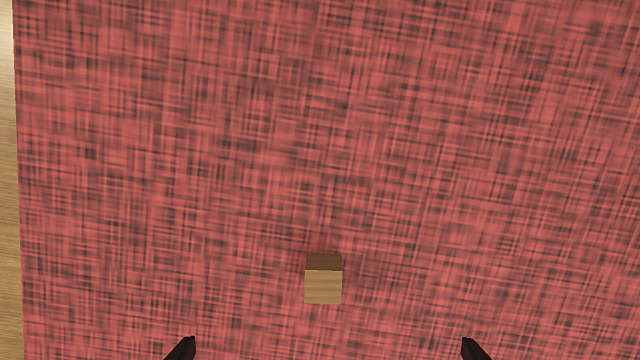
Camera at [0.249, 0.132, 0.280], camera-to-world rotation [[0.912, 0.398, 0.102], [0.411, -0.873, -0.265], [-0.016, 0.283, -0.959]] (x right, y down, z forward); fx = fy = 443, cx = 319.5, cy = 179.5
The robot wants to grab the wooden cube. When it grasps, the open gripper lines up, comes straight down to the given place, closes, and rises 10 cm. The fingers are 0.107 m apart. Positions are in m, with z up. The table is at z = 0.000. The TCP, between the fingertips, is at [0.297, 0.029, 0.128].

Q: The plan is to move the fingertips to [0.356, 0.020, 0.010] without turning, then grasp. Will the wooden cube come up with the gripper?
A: No.

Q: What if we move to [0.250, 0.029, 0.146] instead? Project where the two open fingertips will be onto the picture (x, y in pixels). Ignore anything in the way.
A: [57, 328] and [358, 329]
